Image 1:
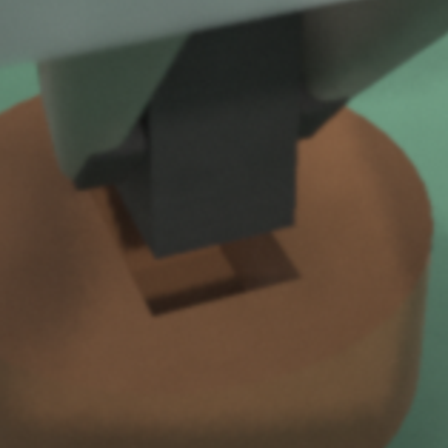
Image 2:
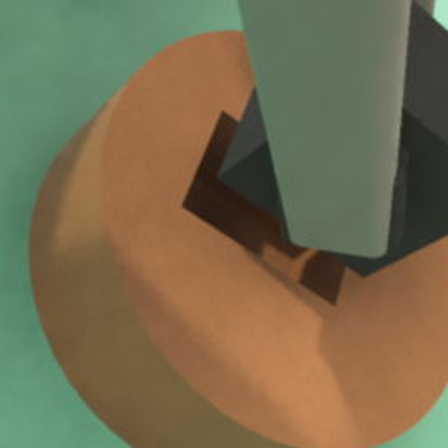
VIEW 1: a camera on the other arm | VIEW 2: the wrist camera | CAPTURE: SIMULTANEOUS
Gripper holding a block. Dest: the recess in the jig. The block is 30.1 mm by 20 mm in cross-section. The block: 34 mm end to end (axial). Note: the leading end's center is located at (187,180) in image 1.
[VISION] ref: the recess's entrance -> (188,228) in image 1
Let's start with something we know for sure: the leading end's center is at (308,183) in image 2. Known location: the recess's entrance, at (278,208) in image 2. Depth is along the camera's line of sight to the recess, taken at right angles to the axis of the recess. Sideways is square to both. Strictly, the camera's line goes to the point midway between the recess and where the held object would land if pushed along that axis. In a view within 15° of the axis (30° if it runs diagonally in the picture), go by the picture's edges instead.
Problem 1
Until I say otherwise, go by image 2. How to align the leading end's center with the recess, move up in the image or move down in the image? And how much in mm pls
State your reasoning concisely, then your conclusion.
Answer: Leading end at (308,183), recess at (278,208)
Gap along the axis ≈ 9.2 mm
Pushed straight in, it lands at (275,205)
Its miss has a component of 4.1 px up in the image
Scale that way ≈ 5.85 px/mm
Offset = 4.1 / 5.85 = 0.7 mm
So: Down, 0.7 mm
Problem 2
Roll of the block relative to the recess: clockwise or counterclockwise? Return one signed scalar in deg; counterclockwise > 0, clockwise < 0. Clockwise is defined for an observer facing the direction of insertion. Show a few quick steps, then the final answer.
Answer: Across its leading end, its midline runs from (235,131) to (375,231)
Matched to the recess, that would run from (235,131) to (375,231)
So it's rolled about 0°
So: 0
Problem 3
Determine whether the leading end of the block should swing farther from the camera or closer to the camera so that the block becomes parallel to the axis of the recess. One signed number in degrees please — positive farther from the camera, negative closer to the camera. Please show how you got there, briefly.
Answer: Leading end at (308,183)
30 mm back along its center line: (434,100)
If it were straight, that would be at (434,99)
The difference has a component of 0.7 px closer to the camera
At about 3.97 px/mm, that's 0.7 / 3.97 = 0.2 mm
Its tail end leans asin(0.2 / 30) = 0° that way
So: 0
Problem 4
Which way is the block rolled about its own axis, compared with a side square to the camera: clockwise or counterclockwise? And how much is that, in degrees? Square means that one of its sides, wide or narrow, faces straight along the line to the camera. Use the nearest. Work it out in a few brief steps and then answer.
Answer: Across its leading end, its midline runs from (235,131) to (375,231)
Square to the camera, that would run from (257,106) to (358,259)
So it's rolled about 29° counterclockwise
So: Counterclockwise, 29°
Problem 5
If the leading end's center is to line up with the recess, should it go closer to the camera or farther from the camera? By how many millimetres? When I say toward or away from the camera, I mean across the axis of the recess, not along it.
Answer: Farther, 0.2 mm
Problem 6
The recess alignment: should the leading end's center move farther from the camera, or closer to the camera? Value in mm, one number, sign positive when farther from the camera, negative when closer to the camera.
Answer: +0.2
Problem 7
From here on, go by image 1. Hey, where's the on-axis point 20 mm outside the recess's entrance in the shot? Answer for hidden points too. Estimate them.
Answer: (185,114)
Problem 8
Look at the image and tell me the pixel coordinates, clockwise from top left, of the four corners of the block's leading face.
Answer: (90,139), (215,112), (295,226), (155,261)
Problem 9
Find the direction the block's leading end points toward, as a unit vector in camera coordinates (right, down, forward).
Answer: [0.02, 0.86, 0.51]
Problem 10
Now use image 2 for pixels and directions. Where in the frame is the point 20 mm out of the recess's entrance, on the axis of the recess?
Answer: (352,159)
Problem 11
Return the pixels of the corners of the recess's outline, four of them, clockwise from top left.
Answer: (222,109), (360,209), (335,306), (181,206)
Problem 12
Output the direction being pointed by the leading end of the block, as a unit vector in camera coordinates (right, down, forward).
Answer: [-0.64, 0.38, 0.67]
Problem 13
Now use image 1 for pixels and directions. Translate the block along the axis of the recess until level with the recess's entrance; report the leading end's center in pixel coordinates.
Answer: (188,231)
